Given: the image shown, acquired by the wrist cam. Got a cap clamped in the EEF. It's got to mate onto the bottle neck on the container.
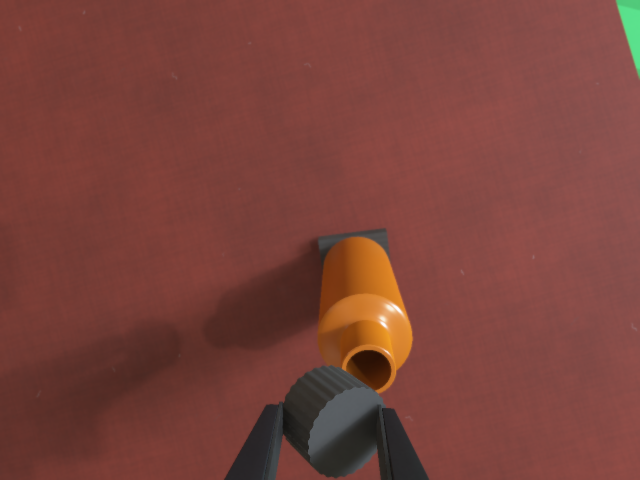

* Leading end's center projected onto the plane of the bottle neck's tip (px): (322, 358)
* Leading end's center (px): (319, 407)
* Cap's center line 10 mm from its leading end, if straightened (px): (317, 431)
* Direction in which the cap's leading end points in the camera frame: [-0.52, -0.19, 0.83]
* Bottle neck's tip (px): (368, 370)
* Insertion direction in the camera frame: [0.03, -0.23, 0.97]

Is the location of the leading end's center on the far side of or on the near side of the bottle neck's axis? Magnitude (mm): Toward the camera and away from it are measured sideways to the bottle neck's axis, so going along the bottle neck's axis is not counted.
4 mm to the near side

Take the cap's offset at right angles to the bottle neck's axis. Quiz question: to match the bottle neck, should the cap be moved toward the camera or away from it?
Away from it

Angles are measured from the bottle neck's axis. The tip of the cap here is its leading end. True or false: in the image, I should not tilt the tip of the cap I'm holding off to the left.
True

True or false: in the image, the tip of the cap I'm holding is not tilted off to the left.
False
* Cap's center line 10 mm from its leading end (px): (343, 427)
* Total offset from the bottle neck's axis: 13 mm
